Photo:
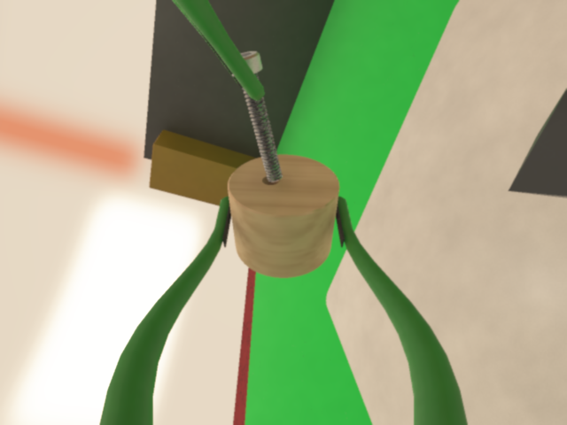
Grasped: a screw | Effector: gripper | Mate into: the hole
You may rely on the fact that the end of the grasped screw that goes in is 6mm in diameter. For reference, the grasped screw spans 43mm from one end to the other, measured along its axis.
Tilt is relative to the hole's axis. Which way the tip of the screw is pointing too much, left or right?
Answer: It points too much to the right.

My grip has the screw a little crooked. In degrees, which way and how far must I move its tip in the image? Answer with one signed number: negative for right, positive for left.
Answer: 12°

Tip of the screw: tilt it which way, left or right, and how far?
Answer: 12° to the left

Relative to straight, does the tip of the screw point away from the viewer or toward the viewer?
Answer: toward

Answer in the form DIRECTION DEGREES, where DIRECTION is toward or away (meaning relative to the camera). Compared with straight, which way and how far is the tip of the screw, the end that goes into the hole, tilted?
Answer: toward 2

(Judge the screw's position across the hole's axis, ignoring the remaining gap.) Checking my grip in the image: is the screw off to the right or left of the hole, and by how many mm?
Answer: Right, 1.7 mm
